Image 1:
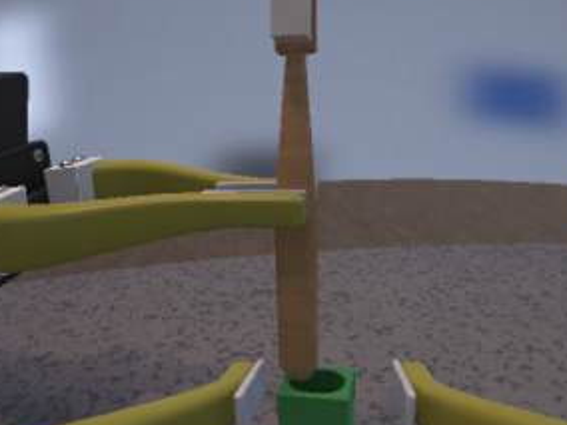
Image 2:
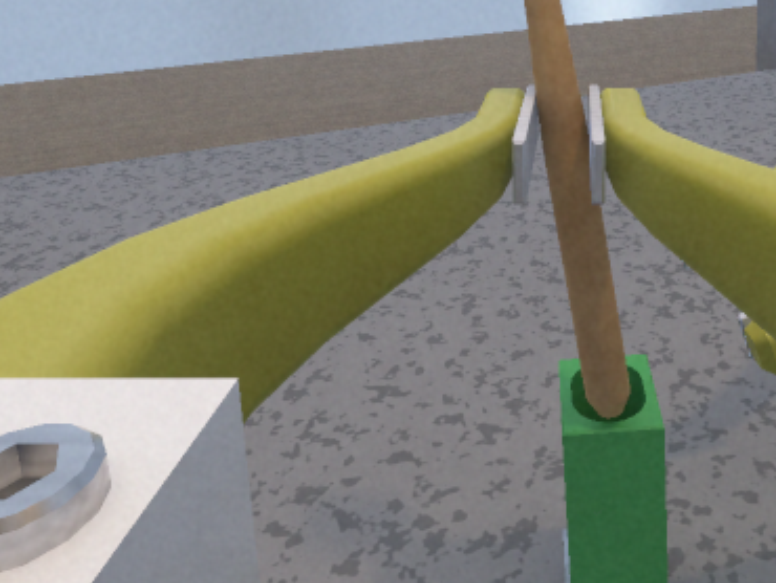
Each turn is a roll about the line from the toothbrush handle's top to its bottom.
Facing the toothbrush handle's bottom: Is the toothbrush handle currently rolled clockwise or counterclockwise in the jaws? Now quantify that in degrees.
Clockwise, 6 degrees

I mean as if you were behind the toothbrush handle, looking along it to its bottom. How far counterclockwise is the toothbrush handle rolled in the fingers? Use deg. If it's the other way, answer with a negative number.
6

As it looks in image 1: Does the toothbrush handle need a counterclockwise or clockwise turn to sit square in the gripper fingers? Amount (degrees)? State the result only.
Clockwise, 6 degrees

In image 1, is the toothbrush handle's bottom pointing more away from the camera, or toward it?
Away
